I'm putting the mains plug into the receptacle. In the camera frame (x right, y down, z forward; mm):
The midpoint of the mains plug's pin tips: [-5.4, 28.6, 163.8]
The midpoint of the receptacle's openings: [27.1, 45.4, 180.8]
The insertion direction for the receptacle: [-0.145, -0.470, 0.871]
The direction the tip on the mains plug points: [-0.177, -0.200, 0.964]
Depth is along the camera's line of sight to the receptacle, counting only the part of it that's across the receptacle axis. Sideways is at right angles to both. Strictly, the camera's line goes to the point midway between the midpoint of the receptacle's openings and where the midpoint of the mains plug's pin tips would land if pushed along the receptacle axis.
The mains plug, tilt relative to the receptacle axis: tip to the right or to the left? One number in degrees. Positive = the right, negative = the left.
-6
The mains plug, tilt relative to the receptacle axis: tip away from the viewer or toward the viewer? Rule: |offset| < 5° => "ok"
Away
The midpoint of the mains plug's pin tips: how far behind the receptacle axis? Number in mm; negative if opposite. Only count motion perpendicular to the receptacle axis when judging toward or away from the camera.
-31
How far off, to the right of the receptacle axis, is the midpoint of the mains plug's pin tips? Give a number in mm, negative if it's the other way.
-26
